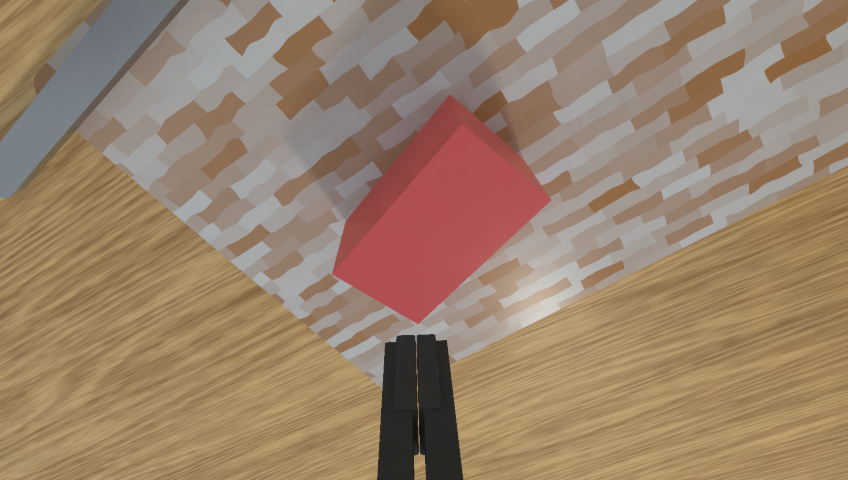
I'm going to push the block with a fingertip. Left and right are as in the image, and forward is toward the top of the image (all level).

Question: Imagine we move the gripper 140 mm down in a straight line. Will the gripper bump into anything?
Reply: Yes.
